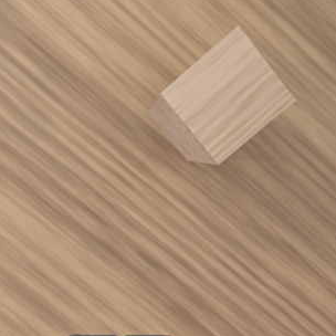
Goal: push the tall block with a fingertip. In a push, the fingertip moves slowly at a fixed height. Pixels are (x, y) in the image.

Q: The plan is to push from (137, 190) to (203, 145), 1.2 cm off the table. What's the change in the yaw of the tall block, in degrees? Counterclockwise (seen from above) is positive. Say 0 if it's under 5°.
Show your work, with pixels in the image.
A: In the image, it goes mostly right.
The center of mass is at (207, 107). Projected to the push's height, it's at (197, 112).
The push's line passes below the center of mass.
Pushing right, below the center of mass, turns it counterclockwise.
Answer: 37
